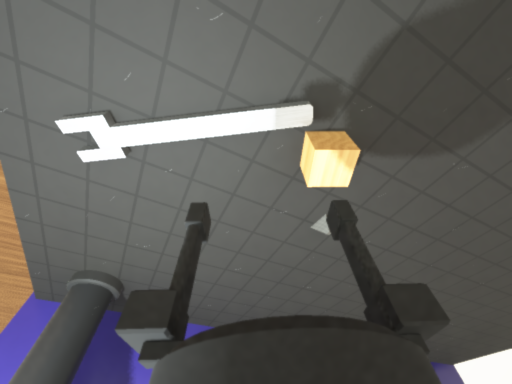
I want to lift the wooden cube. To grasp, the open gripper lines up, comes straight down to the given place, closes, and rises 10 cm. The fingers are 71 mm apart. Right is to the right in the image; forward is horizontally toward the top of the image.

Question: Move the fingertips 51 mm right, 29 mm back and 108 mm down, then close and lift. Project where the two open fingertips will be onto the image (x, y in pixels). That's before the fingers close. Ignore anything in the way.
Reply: [275, 160] and [341, 160]

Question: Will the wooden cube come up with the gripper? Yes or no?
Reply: No

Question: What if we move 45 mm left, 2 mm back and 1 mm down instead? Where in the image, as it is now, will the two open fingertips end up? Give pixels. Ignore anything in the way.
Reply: [135, 214] and [253, 212]

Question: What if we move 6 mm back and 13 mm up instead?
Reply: [207, 236] and [332, 233]

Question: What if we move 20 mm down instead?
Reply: [214, 191] and [319, 189]

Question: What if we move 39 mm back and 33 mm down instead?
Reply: [221, 218] and [307, 217]

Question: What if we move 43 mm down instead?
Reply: [218, 172] and [311, 171]

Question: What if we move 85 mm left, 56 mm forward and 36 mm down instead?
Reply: [51, 97] and [180, 96]

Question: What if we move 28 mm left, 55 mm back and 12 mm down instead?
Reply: [185, 252] and [274, 250]

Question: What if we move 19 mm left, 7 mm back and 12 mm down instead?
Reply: [184, 208] and [292, 206]
